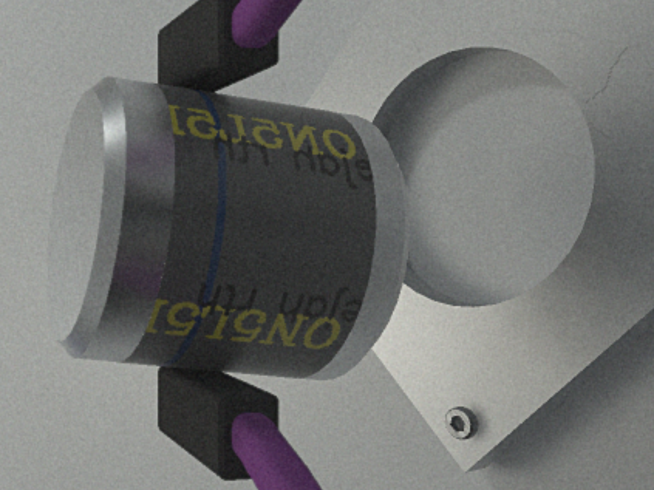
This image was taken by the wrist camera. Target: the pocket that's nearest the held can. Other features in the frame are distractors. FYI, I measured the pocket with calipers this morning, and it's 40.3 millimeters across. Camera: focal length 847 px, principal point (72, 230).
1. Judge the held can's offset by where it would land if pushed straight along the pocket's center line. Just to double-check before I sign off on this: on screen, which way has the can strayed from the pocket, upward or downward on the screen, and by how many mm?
Downward, 10.8 mm
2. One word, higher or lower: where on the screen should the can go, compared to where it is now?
higher
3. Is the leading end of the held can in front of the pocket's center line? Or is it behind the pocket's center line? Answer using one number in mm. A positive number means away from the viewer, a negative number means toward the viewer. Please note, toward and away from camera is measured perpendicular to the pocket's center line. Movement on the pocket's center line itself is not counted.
+0.5
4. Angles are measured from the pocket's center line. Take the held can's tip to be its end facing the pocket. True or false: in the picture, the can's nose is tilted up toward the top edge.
False
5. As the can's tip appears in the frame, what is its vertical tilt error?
Tip tilted down
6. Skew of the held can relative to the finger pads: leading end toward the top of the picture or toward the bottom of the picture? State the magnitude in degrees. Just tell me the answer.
Down, 7 degrees
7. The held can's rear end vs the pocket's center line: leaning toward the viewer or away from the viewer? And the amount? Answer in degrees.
Away, 19 degrees
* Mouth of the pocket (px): (461, 177)
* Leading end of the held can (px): (339, 248)
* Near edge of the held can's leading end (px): (408, 250)
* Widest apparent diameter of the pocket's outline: 262 px
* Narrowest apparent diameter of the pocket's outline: 233 px
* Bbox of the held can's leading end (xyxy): [286, 131, 409, 366]
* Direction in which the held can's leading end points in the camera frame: [0.97, 0.12, 0.20]
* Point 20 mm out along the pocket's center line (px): (373, 173)
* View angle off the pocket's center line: 35 degrees
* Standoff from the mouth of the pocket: 25.9 mm
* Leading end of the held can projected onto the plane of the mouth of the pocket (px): (455, 246)
